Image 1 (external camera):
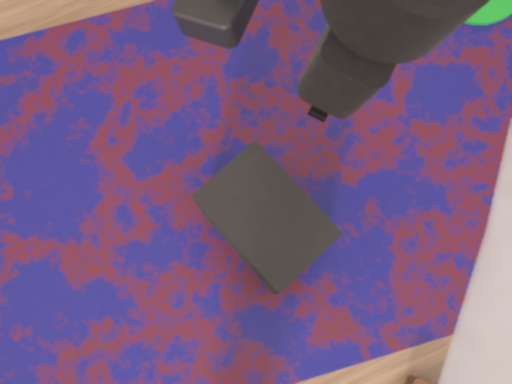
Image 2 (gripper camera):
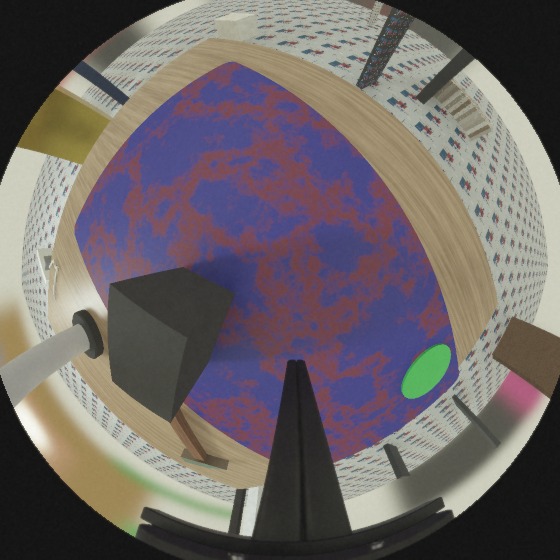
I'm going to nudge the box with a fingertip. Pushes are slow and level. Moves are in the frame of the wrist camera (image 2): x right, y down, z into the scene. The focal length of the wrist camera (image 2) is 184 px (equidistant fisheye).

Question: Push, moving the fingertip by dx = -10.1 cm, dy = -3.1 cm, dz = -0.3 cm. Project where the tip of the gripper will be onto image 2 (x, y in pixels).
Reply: [143, 307]

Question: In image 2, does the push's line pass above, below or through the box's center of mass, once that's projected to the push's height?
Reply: Above it

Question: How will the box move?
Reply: It slides, and turns counterclockwise by about 40° (seen from above).
